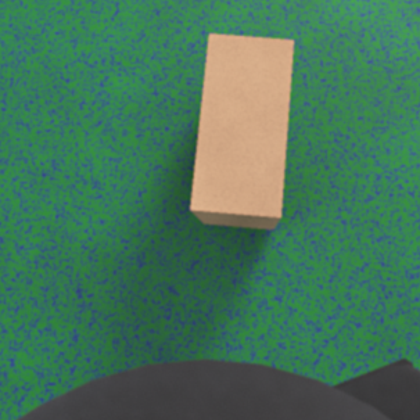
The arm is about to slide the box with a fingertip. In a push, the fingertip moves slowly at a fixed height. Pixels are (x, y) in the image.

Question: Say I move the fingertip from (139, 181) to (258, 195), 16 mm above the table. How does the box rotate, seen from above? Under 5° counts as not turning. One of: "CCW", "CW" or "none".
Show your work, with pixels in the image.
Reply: In the image, it goes mostly right.
The center of mass is at (244, 141). Projected to the push's height, it's at (244, 147).
The push's line passes below the center of mass.
Pushing right, below the center of mass, turns it counterclockwise.
Answer: CCW
